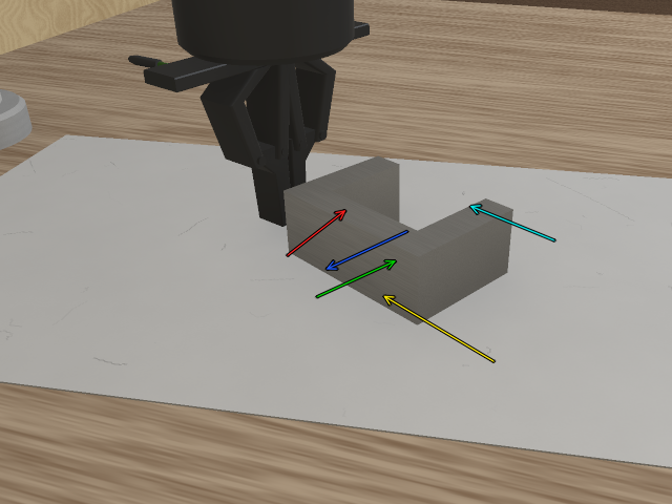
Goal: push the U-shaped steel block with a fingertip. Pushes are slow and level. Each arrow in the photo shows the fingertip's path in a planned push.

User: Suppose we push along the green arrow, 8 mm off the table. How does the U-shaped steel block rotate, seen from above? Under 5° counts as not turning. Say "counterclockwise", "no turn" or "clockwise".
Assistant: counterclockwise
